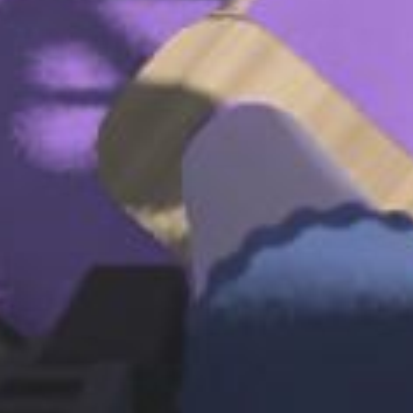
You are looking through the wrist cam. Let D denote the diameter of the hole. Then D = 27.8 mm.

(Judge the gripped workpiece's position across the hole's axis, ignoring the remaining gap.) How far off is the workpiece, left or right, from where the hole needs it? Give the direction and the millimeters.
2.8 mm right
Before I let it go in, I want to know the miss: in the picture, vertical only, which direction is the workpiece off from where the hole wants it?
Up
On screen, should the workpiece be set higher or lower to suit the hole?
lower
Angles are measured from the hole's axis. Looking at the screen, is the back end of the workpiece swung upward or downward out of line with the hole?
upward
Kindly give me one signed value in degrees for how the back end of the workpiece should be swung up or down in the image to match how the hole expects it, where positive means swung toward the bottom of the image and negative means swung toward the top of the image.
+5°
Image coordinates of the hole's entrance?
x=249, y=168
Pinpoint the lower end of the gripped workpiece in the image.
x=253, y=175
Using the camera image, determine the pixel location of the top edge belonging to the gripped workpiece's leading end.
x=252, y=111
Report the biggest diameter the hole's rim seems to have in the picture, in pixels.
138
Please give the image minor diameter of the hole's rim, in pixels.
133
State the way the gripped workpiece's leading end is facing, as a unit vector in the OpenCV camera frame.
[-0.12, -0.04, 0.99]
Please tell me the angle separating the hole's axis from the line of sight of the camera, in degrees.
15
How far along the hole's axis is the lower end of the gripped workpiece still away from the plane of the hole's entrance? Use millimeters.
Hard to tell from this far: probably 0 to 26 mm. A closer look would help.
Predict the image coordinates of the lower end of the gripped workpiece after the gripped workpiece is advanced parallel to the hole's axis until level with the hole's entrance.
x=263, y=149
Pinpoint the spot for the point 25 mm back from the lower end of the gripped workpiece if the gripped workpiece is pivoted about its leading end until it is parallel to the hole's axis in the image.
x=239, y=212
